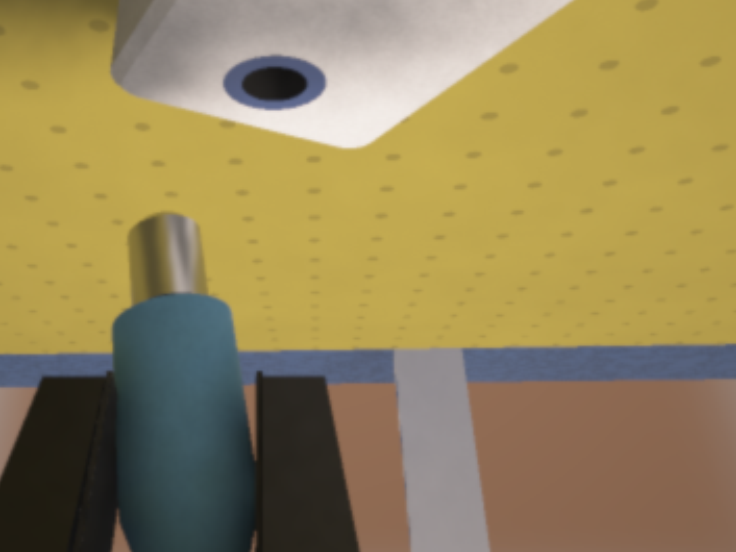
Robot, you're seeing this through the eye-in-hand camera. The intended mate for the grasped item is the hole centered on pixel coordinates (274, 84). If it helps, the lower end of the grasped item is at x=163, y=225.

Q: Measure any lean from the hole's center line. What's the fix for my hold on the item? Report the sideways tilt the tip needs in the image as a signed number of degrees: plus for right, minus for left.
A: 9°
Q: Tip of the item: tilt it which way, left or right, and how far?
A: 9° to the right
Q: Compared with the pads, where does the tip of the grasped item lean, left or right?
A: left
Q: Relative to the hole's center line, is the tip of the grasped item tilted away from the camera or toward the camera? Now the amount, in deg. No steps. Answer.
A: away, 11°
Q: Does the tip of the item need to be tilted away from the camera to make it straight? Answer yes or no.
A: no
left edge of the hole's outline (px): x=241, y=83
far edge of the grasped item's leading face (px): x=164, y=238
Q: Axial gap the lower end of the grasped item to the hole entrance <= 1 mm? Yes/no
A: no
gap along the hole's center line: 23.5 mm
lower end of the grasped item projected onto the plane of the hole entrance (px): x=173, y=79
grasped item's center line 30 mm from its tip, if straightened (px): x=144, y=473
